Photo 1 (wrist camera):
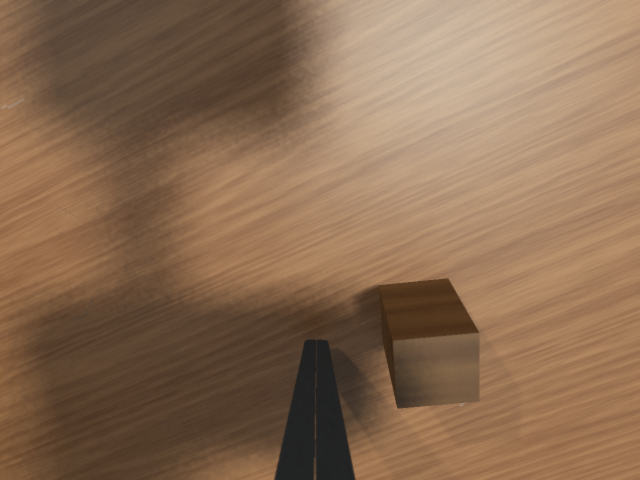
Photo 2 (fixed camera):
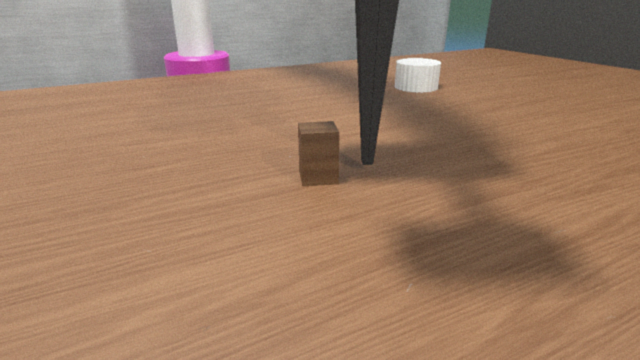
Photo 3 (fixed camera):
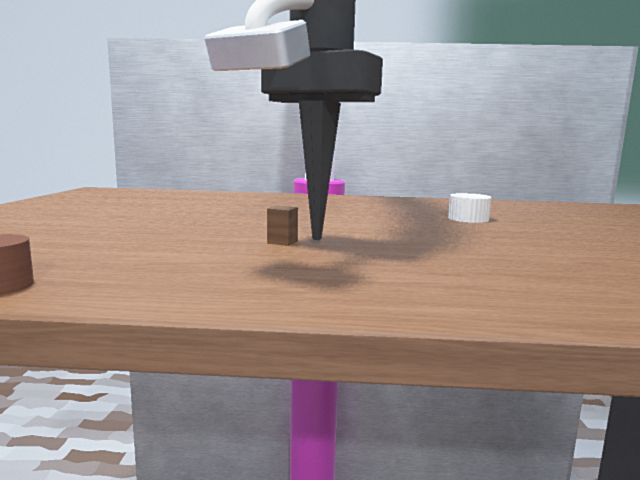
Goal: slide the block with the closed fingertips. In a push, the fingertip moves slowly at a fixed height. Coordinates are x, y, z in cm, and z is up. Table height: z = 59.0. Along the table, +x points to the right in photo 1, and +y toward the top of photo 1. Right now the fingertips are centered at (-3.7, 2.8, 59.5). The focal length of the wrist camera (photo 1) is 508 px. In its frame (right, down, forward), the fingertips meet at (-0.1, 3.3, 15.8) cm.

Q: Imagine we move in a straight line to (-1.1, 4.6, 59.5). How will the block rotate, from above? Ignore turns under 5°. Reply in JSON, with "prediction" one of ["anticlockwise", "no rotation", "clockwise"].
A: {"prediction": "clockwise"}

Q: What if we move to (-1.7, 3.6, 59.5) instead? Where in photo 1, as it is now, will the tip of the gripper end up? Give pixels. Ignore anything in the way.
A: (382, 322)

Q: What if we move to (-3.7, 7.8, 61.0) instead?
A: (315, 203)
